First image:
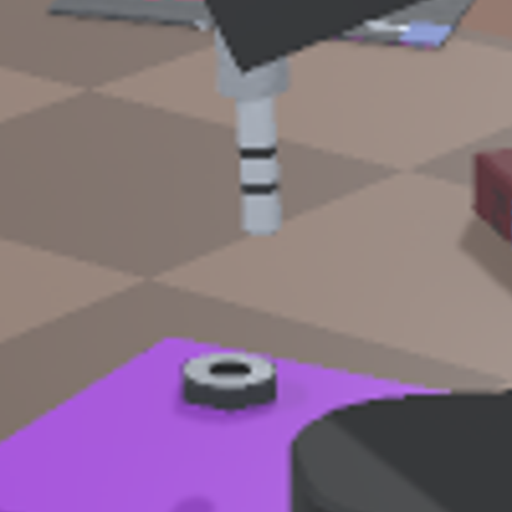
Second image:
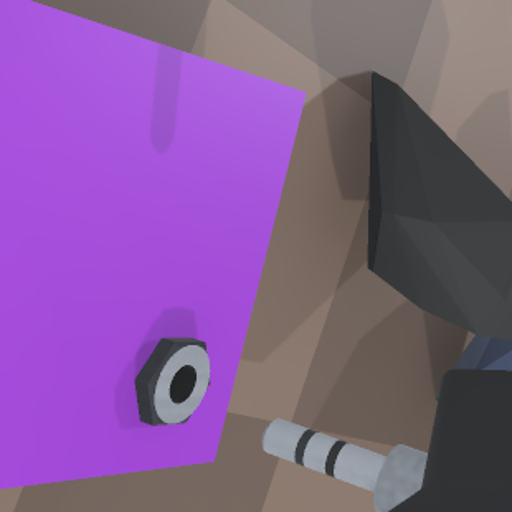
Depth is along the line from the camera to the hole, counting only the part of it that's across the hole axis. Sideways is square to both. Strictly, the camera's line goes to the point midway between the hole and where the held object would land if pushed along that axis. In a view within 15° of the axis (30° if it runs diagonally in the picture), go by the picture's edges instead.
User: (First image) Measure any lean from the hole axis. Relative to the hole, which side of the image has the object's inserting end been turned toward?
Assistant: Right
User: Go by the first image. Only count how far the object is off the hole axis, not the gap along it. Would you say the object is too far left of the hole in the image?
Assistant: No
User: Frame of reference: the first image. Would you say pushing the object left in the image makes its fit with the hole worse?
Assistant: No
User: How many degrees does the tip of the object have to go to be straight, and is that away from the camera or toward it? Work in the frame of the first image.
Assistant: 5.1°, away from the camera
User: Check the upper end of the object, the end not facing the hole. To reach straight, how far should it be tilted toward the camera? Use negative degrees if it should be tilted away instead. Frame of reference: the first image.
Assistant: 5.1°
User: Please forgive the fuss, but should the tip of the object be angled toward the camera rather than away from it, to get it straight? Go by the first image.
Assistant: No
